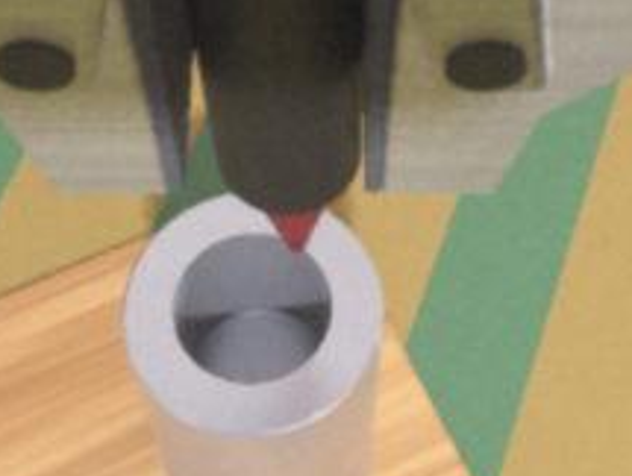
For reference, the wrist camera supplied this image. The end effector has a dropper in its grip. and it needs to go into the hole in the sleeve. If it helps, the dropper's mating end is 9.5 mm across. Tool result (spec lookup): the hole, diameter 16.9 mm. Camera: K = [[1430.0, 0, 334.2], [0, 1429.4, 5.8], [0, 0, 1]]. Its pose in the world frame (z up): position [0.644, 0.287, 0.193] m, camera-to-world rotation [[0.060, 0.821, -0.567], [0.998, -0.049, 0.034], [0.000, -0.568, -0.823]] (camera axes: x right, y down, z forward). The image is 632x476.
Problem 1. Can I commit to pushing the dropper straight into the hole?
No. Swing the dropper's rear end 5° away from the camera, pivoting on its tip. Move the dropper 5 mm left. Then guide it straight in.
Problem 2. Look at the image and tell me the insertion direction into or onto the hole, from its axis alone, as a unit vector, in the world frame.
[0.00, 0.00, -1.00]
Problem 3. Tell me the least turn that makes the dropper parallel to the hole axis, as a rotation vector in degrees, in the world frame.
[-1, -5, 0]
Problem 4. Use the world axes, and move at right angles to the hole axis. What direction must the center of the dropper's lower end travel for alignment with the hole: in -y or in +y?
-y
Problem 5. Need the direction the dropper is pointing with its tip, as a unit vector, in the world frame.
[-0.08, 0.01, -1.00]
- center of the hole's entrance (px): [252, 306]
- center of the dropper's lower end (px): [297, 242]
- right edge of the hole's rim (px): [332, 298]
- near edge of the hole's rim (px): [258, 383]
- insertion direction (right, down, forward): [0.00, 0.57, 0.82]
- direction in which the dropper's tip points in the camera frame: [0.01, 0.50, 0.87]
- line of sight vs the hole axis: 23°
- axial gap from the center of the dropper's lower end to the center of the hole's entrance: 16 mm
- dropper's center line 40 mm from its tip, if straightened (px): [285, 4]
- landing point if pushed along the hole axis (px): [300, 309]
